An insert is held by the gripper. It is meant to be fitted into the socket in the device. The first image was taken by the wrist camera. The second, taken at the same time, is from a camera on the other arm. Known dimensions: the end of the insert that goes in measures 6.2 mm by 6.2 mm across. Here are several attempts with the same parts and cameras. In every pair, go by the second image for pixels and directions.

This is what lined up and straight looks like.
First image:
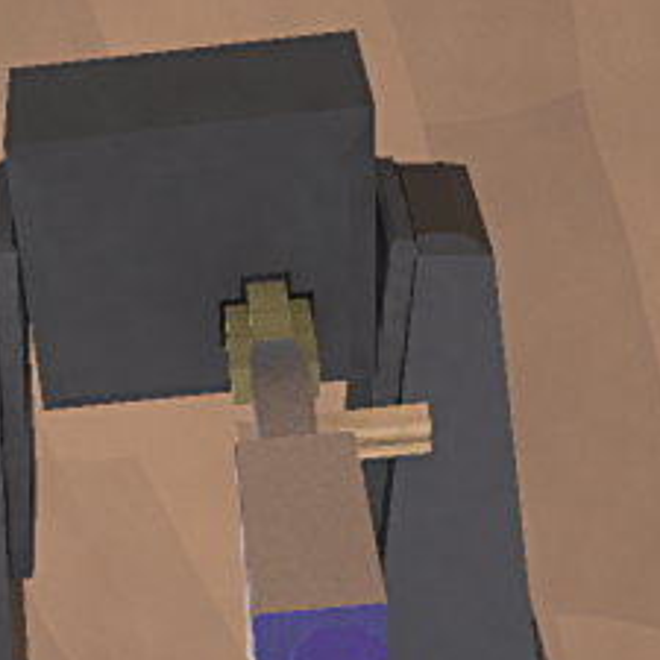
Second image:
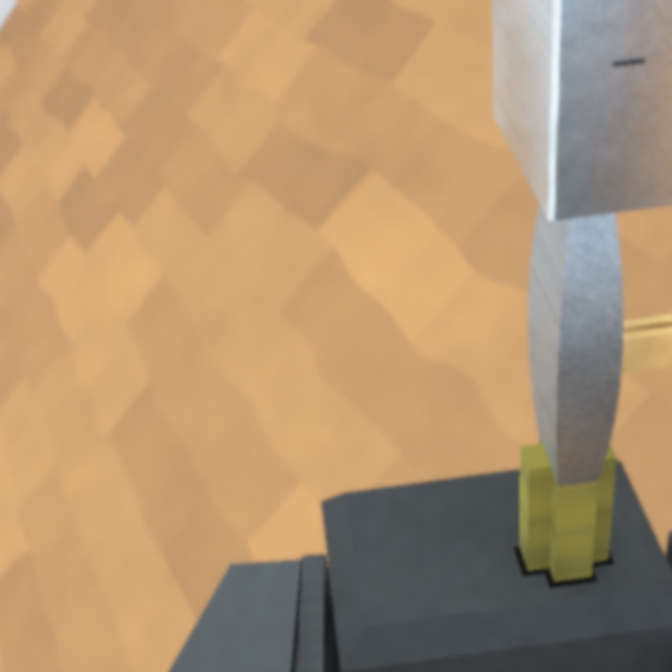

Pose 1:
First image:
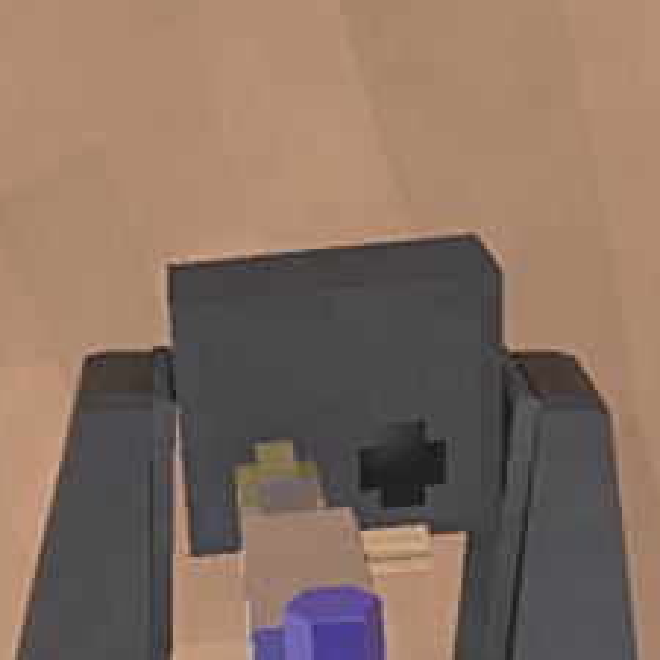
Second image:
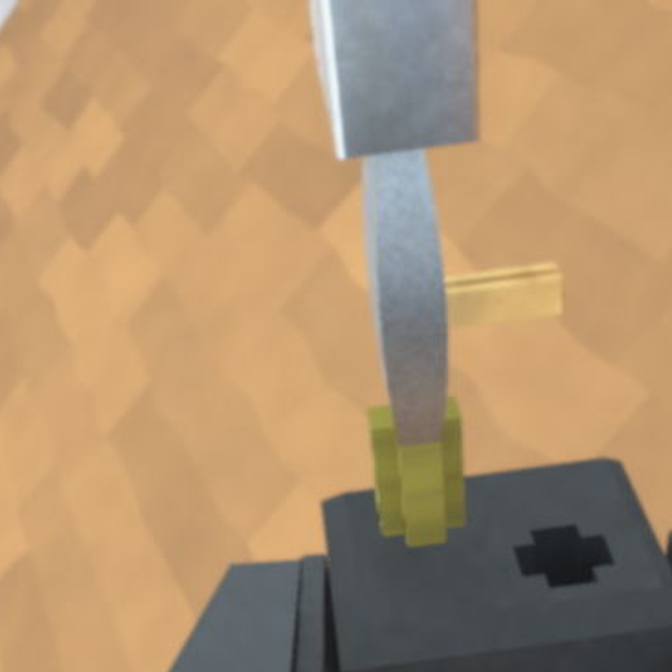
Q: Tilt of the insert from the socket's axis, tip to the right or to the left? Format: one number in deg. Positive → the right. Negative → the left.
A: 0
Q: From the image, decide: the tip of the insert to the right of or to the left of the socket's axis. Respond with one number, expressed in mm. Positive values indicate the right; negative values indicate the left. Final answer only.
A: -11
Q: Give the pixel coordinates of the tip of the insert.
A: (421, 520)
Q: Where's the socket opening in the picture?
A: (563, 555)
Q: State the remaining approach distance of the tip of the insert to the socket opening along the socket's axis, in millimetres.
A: 4 mm

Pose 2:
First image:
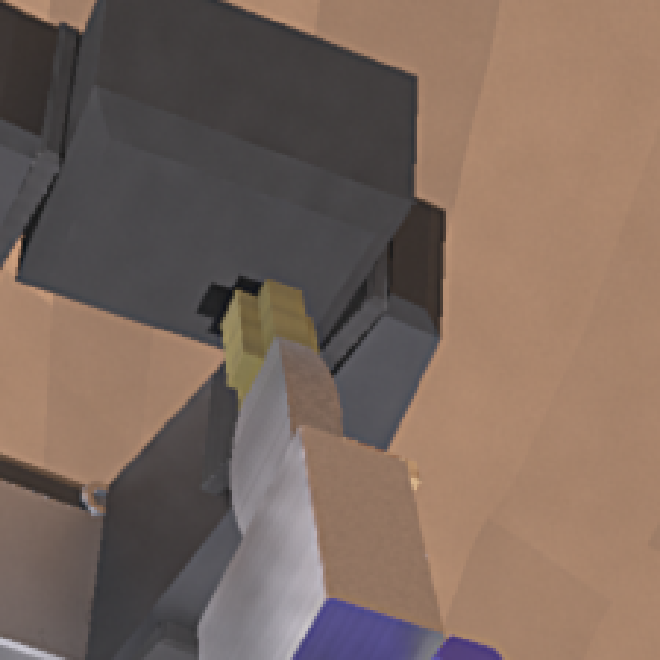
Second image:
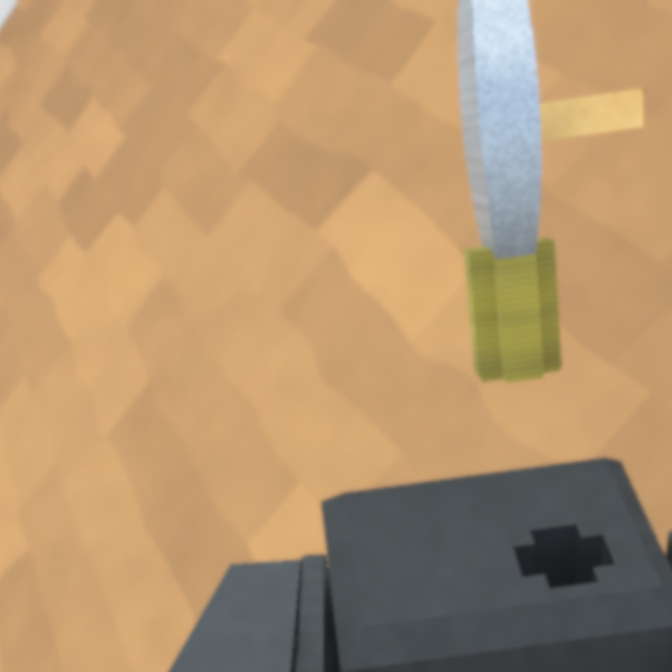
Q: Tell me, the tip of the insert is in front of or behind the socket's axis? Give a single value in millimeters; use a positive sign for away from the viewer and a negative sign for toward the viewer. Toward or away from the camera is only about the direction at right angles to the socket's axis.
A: 9
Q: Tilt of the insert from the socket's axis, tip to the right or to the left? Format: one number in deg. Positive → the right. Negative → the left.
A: 5
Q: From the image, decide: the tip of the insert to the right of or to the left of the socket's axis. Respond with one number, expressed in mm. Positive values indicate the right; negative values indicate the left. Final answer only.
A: -4
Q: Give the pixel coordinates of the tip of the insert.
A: (517, 373)
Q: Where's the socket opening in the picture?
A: (563, 555)
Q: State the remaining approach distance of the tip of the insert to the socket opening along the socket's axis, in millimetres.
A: 10 mm

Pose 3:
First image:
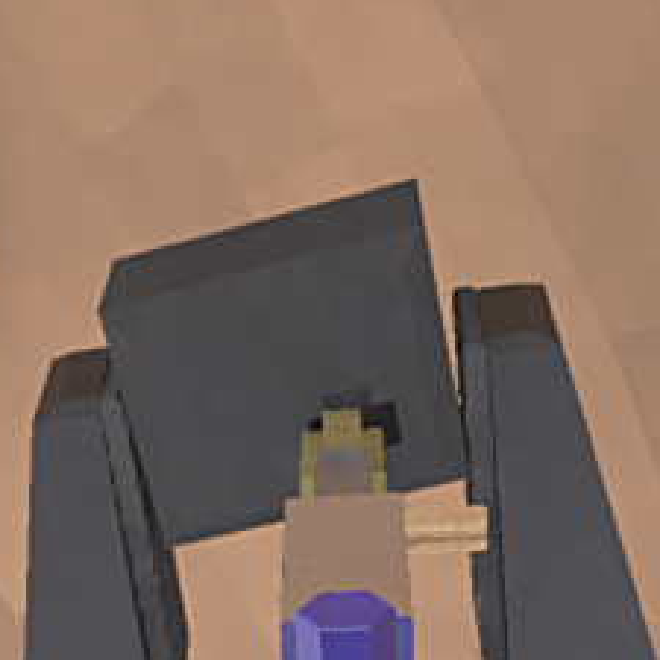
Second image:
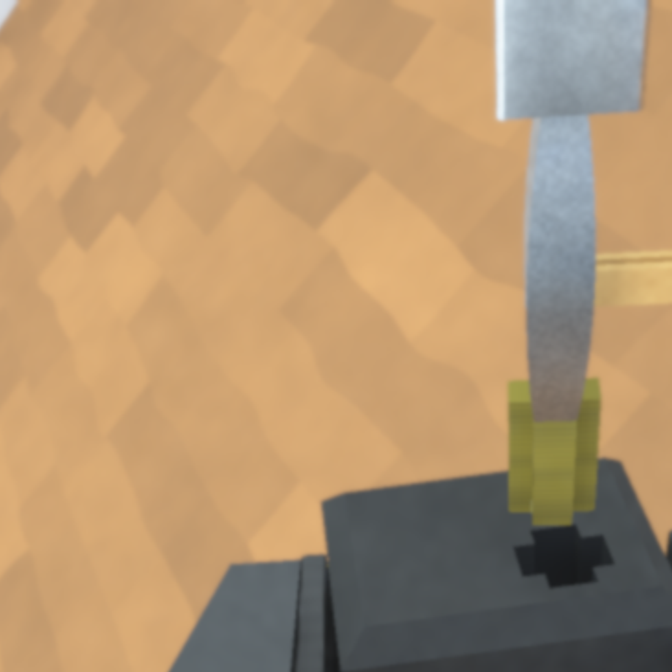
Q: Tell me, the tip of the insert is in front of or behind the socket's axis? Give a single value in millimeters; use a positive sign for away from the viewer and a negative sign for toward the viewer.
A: 1
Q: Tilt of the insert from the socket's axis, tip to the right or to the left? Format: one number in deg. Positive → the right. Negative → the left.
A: 0
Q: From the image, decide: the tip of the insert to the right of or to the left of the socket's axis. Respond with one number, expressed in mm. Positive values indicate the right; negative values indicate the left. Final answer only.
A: -1
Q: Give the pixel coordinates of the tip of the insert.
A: (550, 500)
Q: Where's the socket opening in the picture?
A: (563, 555)
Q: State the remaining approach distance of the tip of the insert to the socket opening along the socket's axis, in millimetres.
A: 5 mm
